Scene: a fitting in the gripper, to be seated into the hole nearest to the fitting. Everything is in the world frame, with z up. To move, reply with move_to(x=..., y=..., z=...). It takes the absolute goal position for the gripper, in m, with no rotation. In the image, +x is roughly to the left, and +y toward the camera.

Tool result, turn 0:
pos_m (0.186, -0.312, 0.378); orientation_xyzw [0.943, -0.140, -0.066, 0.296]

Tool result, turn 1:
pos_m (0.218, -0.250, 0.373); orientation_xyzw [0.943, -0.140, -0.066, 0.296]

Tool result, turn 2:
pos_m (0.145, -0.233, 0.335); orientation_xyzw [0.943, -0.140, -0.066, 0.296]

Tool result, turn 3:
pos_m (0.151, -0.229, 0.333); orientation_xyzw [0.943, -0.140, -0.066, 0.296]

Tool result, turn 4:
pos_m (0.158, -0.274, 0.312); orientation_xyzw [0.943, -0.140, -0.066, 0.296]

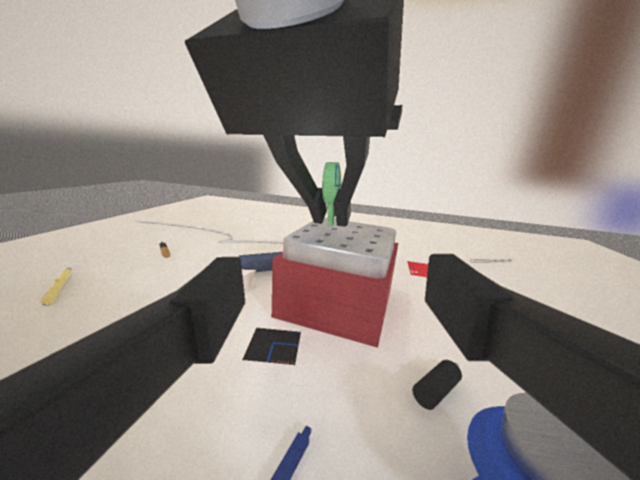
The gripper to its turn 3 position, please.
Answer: move_to(x=0.151, y=-0.229, z=0.333)
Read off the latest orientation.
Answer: [0.943, -0.140, -0.066, 0.296]
